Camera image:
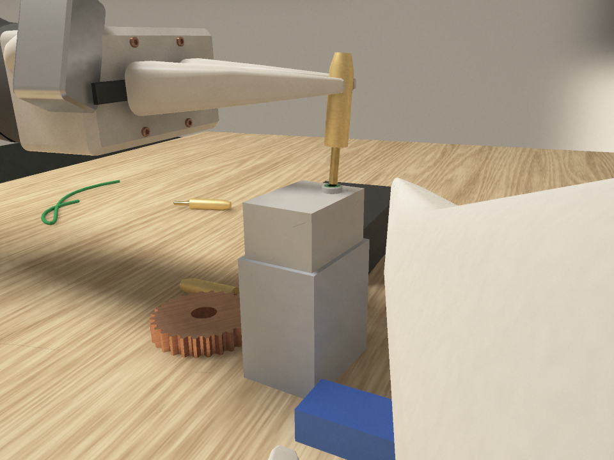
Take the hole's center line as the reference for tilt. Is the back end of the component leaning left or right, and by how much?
Right, 4°

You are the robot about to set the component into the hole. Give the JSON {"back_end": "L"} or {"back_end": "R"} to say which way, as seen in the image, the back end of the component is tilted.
{"back_end": "R"}
